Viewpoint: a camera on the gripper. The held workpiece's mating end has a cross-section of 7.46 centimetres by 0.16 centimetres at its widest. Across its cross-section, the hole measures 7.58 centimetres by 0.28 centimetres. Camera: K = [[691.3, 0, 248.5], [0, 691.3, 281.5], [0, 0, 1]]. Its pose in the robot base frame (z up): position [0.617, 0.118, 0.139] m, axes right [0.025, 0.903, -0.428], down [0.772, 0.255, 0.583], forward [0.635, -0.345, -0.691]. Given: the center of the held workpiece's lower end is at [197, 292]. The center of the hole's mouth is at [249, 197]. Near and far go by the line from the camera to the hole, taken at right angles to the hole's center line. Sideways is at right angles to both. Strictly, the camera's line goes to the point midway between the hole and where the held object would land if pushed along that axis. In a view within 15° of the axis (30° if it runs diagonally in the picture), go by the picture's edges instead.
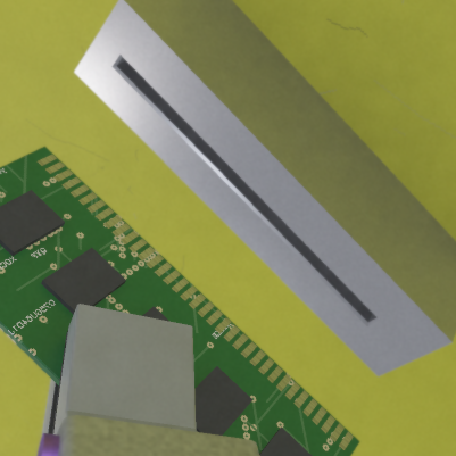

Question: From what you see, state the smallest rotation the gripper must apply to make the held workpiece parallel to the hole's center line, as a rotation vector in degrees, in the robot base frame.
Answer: [-7, 5, 0]

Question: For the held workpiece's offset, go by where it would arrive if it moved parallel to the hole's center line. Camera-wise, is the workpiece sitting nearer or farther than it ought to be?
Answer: nearer

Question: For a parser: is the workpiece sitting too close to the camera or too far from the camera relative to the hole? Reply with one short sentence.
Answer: It is too close to the camera.
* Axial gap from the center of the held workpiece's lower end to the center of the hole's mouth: 33.0 mm

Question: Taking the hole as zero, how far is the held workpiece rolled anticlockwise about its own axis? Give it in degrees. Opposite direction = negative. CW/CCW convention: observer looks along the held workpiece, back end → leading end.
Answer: 11
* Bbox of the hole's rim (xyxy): [116, 59, 374, 322]
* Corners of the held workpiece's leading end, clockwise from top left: [52, 151], [353, 434], [348, 438], [49, 157]
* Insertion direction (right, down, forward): [0.43, -0.58, 0.69]

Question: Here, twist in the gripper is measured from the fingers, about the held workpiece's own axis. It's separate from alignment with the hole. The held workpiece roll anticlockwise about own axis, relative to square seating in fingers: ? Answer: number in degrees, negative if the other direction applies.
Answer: -3

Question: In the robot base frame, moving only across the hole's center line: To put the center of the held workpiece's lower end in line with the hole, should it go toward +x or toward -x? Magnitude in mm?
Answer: +x, 1.5 mm

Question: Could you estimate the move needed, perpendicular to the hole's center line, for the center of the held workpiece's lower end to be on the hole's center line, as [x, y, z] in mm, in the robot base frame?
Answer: [1.5, -5.6, 0.0]
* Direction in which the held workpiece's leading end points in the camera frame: [0.53, -0.49, 0.70]

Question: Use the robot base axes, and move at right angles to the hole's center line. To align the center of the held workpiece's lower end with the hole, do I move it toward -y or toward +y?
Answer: -y

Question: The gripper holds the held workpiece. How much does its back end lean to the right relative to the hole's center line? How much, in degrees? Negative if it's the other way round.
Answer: -8

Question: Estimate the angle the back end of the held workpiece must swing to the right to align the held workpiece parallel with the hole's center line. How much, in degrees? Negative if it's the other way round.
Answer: 8

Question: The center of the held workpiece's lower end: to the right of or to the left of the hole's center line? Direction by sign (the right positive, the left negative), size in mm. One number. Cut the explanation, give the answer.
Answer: 3.9

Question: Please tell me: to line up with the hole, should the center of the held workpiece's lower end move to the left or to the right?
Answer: Left
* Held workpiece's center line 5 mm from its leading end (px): [180, 306]
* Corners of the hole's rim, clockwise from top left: [122, 59], [374, 317], [365, 322], [116, 68]

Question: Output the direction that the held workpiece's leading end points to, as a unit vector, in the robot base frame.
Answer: [0.08, 0.11, -0.99]
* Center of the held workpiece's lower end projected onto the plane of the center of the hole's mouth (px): [274, 197]
